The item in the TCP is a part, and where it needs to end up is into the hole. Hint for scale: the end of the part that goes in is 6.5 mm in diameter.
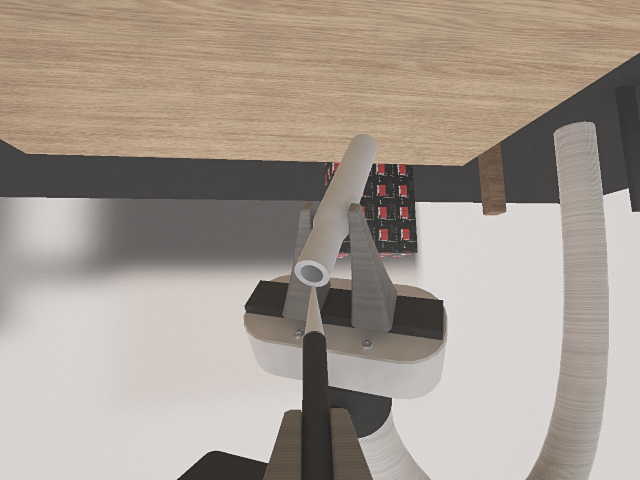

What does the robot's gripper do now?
Tilt the part's back end 15° left and 9° farther from the camera, pivoting on its tip. Move the part 2 mm left. Then push it straight in.
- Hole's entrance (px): (311, 273)
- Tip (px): (313, 286)
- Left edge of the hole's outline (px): (300, 269)
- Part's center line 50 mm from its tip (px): (316, 423)
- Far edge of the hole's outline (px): (309, 281)
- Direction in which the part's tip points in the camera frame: [-0.03, -0.59, 0.80]
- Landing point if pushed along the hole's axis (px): (317, 276)
